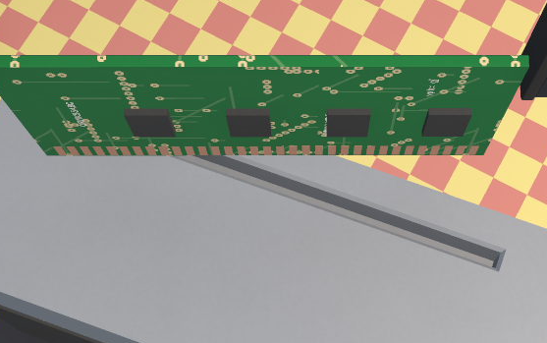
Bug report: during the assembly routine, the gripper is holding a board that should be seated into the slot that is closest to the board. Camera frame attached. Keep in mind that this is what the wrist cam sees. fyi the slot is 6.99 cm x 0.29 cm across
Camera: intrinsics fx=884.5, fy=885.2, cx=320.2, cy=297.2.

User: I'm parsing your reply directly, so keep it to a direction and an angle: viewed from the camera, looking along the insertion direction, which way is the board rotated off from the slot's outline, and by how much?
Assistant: counterclockwise 20.2°

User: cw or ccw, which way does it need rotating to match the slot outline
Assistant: cw

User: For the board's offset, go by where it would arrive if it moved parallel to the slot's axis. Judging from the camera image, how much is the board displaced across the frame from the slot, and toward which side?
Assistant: 5 mm toward the left

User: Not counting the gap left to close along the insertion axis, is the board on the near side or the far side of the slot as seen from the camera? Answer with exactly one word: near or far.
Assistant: far

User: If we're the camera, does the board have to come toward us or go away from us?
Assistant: toward us
